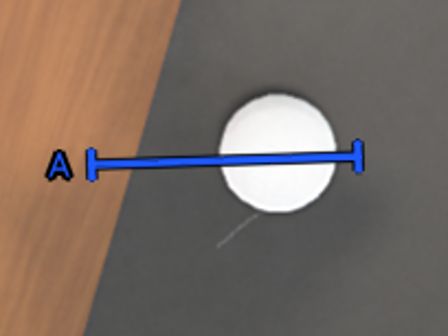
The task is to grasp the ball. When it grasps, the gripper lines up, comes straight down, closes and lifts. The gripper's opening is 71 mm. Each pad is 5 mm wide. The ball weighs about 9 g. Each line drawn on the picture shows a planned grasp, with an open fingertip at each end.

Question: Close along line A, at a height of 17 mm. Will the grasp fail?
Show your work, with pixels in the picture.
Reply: Open fingertips: [91, 164] and [358, 156]
Way in: clear.
The fingers overlap it by 13 mm from their tips.
Width at the pads: 29 mm
Once gripped, the pads press on it about 10° from head-on.
Weight: about 9 g
Center of mass: [277, 153], 0 mm horizontally from the middle of where it's gripped
The pads can hold that.
Answer: No.
